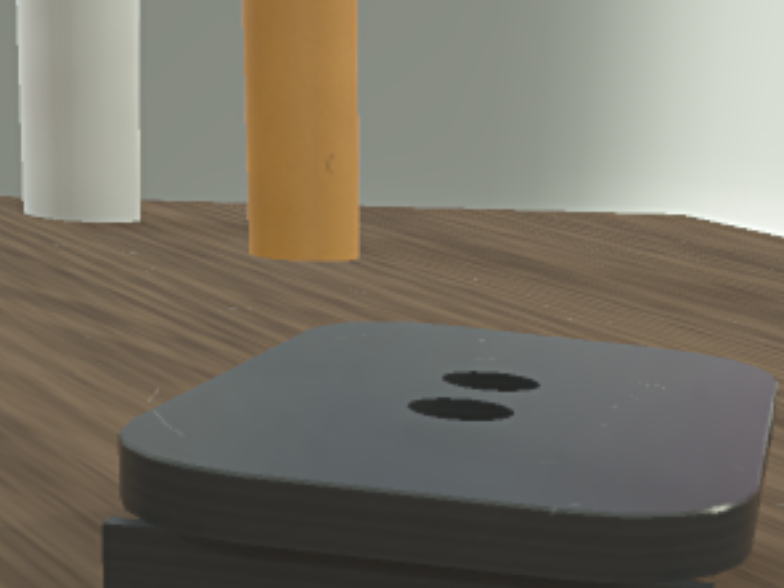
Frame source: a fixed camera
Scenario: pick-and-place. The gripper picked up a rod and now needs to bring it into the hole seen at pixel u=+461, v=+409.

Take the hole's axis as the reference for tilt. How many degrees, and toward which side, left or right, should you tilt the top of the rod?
2 degrees, right
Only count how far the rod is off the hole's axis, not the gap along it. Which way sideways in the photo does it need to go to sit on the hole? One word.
right
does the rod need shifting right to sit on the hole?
yes
